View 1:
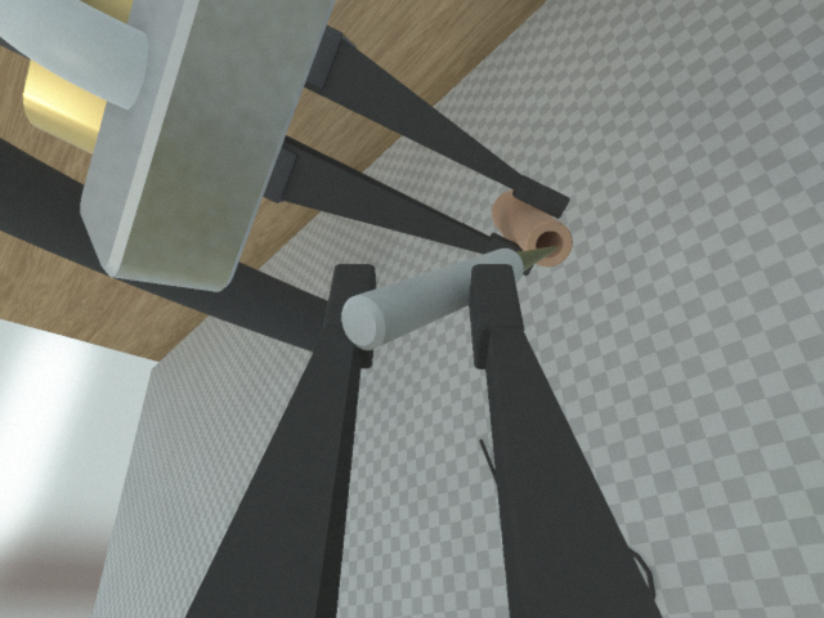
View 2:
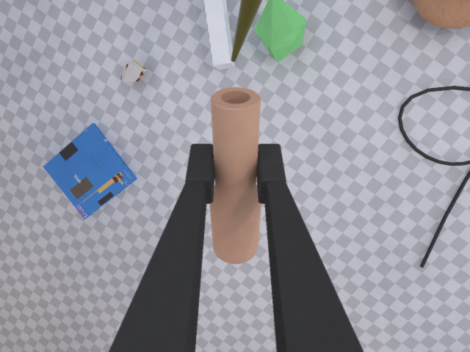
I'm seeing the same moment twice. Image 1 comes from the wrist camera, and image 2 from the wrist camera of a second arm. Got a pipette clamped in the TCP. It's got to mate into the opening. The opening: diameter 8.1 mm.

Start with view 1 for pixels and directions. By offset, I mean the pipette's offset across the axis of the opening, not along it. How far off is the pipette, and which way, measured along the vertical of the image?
1.1 mm toward the top
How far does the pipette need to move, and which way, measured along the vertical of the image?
1.1 mm toward the bottom
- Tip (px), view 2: (233, 59)
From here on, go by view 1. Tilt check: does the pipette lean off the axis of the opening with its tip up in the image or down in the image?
Down
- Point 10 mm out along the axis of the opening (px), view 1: (557, 251)
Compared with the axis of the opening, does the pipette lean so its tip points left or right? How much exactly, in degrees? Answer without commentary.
33.6° right
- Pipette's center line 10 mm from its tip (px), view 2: (242, 29)
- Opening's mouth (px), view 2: (235, 97)
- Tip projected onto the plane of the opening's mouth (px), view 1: (546, 240)
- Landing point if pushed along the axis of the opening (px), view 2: (233, 99)
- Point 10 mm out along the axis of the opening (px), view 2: (235, 59)
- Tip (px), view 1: (554, 248)
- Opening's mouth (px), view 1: (549, 244)
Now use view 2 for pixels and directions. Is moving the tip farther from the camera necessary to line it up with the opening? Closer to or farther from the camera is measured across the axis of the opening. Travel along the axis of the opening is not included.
Yes
